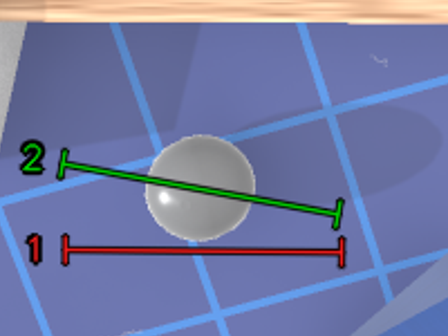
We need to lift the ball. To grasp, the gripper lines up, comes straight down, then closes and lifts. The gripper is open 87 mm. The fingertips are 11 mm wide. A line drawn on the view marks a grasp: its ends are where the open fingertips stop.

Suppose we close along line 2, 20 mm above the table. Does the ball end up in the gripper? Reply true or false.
true
